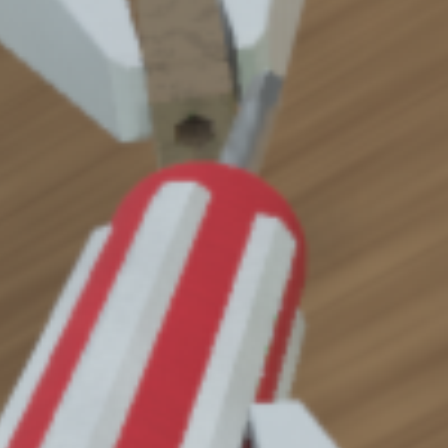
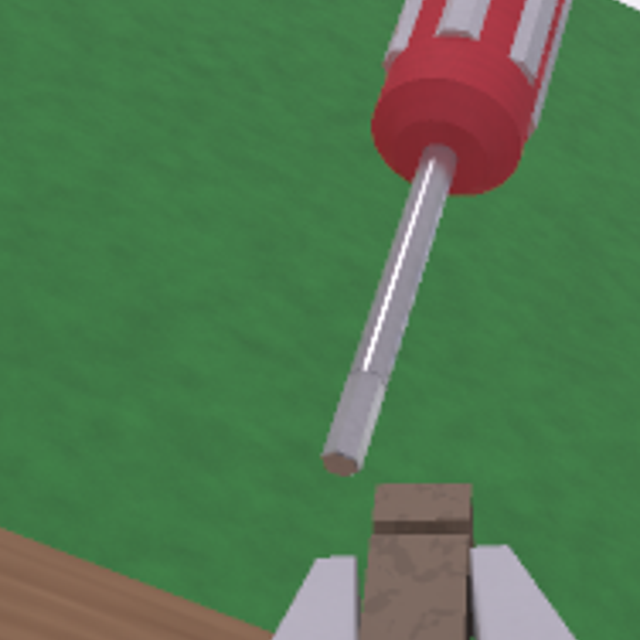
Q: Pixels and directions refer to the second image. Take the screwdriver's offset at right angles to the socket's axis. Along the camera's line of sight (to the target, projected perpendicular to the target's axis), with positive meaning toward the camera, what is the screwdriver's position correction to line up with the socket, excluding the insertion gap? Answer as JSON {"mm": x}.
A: {"mm": -4.0}
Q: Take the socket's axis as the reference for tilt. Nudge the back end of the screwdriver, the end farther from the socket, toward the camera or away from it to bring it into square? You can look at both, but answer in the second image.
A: Away from it
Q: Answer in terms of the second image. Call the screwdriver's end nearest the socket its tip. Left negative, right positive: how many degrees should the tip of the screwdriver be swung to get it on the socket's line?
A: 8.6°
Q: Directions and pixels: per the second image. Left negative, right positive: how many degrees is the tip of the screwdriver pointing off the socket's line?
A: -8.6°
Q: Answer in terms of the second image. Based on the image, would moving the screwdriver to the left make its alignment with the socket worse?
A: Yes
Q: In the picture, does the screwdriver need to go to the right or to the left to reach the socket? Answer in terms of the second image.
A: It needs to go to the right.
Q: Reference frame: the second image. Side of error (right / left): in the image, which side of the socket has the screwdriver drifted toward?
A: Left
